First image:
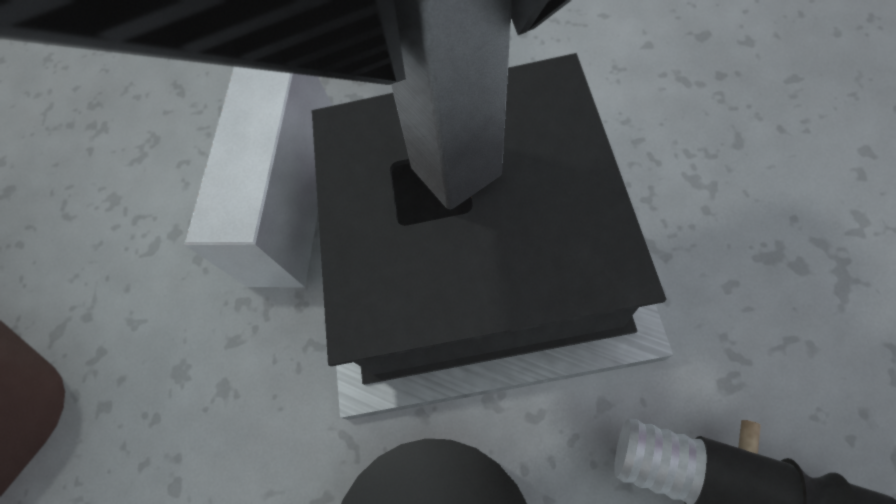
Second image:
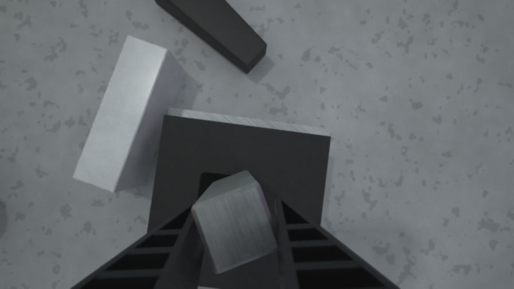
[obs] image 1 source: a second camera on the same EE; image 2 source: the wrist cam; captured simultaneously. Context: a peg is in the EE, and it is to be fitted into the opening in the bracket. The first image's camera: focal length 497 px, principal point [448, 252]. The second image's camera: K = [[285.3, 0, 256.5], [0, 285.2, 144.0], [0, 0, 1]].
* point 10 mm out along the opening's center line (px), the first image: [424, 166]
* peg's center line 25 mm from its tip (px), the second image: [236, 202]

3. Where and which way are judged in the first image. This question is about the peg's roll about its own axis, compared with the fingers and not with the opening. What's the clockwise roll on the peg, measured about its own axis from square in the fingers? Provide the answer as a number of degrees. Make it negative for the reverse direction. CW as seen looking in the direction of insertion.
-17

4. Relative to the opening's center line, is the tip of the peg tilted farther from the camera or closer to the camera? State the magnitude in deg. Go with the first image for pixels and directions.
0°

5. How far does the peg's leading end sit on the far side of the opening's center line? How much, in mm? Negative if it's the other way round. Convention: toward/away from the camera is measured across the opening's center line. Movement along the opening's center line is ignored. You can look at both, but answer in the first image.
1.6

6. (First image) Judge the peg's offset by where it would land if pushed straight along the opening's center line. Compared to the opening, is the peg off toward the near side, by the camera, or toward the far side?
Toward the far side, 1.6 mm.
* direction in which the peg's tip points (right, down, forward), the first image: [0.07, 0.41, 0.91]
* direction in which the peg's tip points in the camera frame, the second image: [-0.08, 0.04, 1.00]
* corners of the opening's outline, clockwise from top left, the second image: [200, 171], [243, 176], [238, 220], [194, 214]
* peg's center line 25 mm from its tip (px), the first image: [450, 110]

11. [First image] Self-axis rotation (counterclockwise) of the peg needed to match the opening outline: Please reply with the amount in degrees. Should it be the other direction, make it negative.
-27

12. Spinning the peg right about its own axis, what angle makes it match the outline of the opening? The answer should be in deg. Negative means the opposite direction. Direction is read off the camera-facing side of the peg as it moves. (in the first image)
-27
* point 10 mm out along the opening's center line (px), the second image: [217, 198]
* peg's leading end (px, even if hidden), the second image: [236, 194]
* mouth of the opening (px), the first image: [430, 186]

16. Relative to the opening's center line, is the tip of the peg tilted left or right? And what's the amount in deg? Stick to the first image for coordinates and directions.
3° left

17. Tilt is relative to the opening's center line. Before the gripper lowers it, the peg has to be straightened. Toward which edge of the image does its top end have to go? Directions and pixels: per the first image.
Left
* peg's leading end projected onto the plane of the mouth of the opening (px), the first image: [456, 174]
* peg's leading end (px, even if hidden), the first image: [456, 171]
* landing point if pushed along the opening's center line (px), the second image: [236, 193]
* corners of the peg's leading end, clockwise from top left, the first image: [415, 167], [461, 137], [498, 174], [450, 208]
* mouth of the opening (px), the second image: [219, 195]
